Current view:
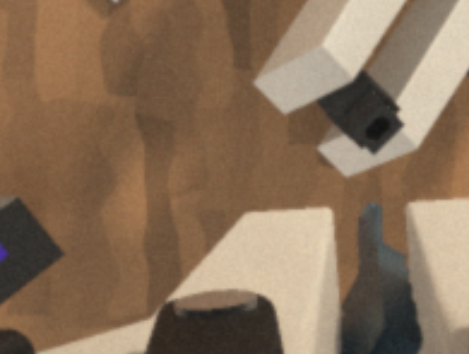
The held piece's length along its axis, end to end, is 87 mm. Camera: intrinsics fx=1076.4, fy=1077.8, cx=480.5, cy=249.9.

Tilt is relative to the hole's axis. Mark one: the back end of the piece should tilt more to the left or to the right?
right
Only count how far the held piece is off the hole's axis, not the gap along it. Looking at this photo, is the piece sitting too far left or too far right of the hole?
It's sitting too far left.
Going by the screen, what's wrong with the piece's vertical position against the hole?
It's low
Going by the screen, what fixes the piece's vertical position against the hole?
Bring it higher
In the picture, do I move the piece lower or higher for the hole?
Move it higher in the picture.
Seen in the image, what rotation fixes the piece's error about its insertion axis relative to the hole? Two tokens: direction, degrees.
clockwise 16.5
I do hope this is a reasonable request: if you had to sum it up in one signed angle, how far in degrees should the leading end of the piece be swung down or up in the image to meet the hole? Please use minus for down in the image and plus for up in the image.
+11.4°
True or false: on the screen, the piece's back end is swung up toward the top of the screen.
True
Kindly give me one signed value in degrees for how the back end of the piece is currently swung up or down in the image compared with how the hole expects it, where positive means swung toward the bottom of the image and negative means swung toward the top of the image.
-11.4°
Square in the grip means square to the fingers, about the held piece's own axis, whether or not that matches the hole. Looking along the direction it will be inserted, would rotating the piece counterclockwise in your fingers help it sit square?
Yes
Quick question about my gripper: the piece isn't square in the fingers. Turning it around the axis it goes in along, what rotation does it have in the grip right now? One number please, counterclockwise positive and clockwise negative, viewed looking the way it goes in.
-31.9°
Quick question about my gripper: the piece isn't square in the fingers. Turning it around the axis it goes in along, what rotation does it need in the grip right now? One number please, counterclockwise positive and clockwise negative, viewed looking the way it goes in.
31.9°
